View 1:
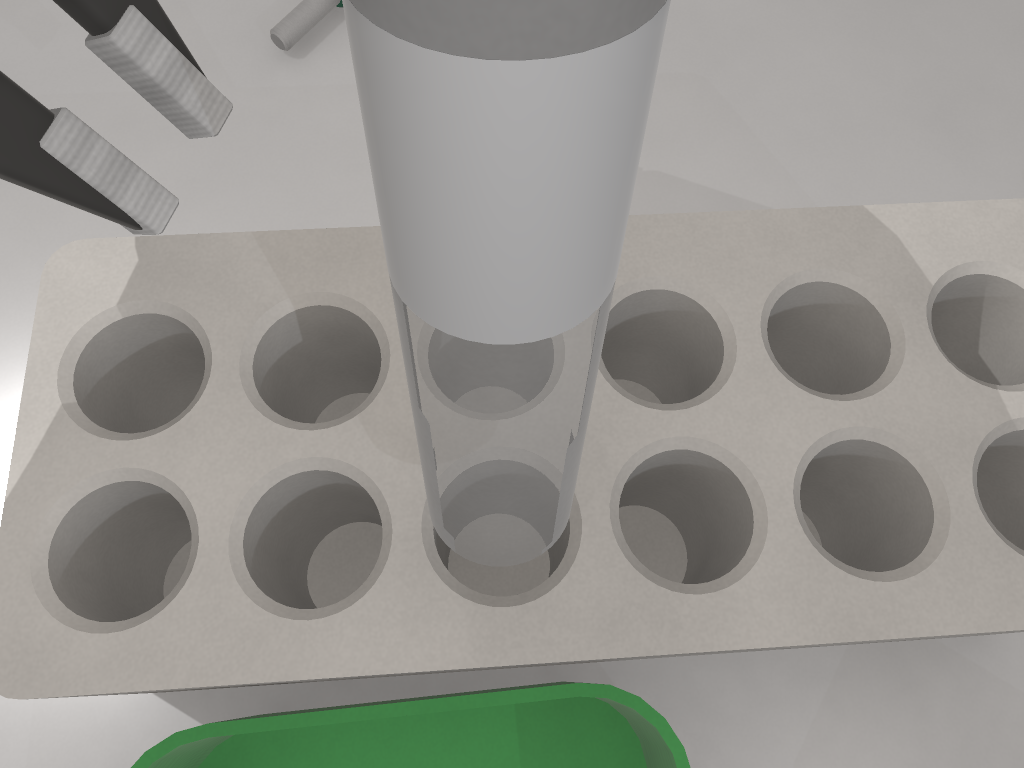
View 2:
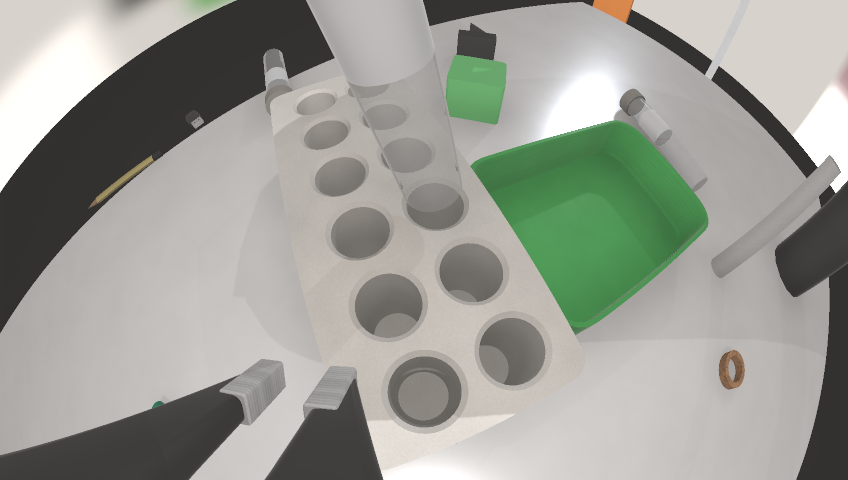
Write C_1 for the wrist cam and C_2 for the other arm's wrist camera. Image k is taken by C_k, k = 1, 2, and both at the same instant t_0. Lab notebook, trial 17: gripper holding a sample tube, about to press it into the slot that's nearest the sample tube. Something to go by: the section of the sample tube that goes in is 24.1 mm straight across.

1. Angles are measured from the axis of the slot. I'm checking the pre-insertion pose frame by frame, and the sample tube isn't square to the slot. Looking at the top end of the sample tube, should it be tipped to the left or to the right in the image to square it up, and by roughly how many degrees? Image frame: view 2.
To the right, about 12°
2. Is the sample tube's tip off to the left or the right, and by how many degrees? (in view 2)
The right, 12°
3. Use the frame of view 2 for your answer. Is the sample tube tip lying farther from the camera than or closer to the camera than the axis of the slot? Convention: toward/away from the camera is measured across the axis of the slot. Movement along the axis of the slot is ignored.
Closer
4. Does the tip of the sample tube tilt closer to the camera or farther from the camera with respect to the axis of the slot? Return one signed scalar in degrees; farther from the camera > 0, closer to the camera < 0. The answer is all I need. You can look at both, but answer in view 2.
+5
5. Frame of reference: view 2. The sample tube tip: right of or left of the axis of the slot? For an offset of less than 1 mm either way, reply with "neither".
Left
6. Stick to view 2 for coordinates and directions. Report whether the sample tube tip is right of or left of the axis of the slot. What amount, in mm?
Left, 1.6 mm
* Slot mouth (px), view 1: [501, 524]
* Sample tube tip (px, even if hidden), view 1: [500, 500]
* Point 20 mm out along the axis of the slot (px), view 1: [503, 500]
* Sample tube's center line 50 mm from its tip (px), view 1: [502, 314]
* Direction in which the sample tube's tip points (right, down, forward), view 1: [-0.02, 0.55, 0.83]
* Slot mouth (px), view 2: [435, 202]
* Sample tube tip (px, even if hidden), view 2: [432, 187]
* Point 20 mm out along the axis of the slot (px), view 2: [437, 170]
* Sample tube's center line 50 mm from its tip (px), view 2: [398, 88]
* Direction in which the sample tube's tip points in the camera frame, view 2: [0.23, 0.41, 0.88]
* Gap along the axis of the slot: 11.4 mm
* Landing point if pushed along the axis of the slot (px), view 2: [431, 204]
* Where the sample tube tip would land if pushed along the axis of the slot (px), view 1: [499, 513]
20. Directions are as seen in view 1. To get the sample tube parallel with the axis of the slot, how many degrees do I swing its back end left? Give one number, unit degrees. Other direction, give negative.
0
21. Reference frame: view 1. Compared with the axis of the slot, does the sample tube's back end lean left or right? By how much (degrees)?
0 degrees
